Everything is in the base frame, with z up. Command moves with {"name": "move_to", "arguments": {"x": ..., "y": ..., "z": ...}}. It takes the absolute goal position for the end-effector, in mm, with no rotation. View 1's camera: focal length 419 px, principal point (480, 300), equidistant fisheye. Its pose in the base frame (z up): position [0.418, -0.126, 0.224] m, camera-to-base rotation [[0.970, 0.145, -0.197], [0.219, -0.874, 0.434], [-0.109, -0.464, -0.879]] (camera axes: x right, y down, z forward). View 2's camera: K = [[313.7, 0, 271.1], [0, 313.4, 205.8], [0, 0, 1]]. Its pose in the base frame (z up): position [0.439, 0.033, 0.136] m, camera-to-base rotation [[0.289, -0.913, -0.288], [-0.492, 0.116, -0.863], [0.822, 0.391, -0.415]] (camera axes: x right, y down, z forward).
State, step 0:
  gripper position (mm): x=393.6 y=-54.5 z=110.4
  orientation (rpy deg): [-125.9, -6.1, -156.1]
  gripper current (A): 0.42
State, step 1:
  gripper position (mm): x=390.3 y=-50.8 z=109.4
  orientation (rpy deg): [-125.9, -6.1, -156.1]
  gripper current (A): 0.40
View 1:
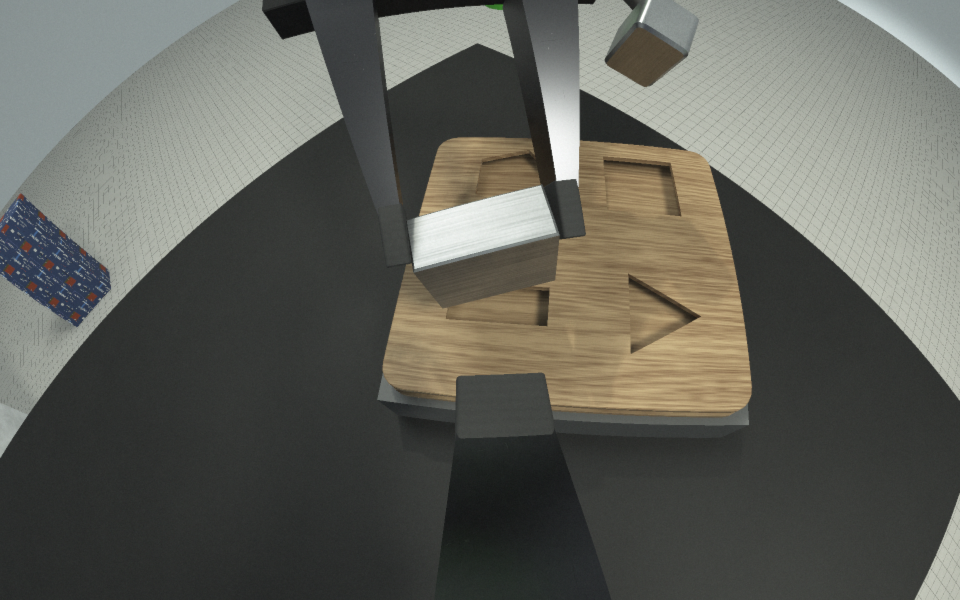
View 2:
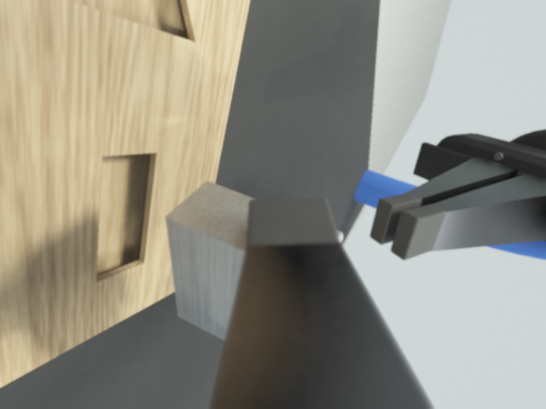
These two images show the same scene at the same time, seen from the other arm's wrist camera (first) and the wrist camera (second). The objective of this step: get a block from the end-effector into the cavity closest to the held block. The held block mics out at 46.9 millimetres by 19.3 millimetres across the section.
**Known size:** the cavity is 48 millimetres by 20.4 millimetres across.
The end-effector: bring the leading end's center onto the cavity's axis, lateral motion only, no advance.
{"name": "move_to", "arguments": {"x": 389.7, "y": -49.1, "z": 109.4}}
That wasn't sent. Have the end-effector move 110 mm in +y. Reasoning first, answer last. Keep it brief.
Now at x=390.3 y=-50.8 z=109.4
Move by x=0.0 y=110.0 z=0.0
x: 390.3 + 0.0 = 390.3
y: -50.8 + 110.0 = 59.2
z: 109.4 + 0.0 = 109.4
Final answer: {"name": "move_to", "arguments": {"x": 390.3, "y": 59.2, "z": 109.4}}
